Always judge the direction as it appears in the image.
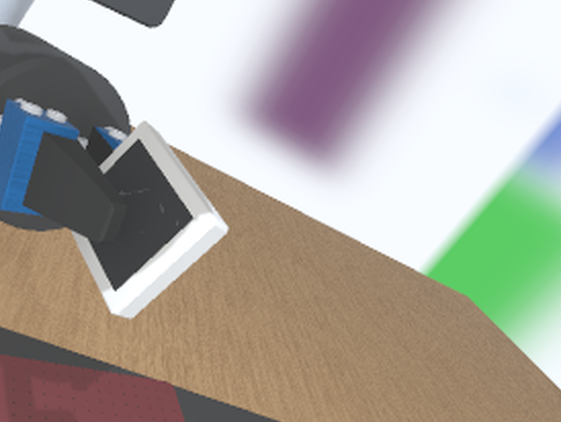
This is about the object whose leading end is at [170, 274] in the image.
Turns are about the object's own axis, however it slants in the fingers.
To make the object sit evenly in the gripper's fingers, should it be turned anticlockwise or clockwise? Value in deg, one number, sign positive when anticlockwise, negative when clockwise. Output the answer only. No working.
17.9

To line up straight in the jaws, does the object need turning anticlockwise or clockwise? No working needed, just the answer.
Anticlockwise

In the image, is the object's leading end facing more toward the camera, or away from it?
Toward
